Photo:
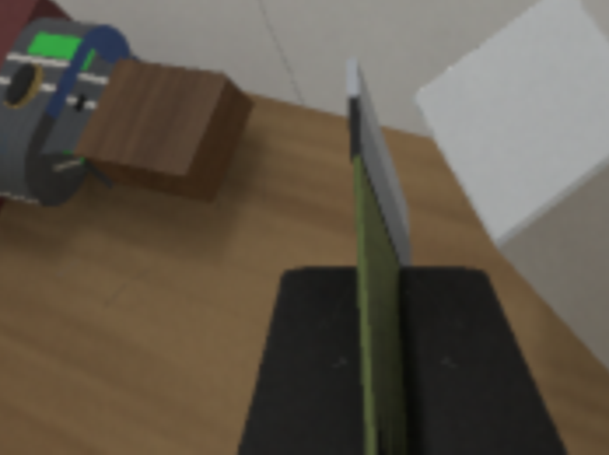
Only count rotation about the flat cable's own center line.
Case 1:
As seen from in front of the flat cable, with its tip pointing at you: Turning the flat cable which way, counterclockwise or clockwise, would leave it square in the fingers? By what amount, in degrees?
15.0 degrees counterclockwise
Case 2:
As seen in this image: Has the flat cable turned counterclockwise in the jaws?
yes
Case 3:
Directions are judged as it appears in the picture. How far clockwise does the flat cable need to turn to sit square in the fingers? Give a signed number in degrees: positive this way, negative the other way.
+15.0
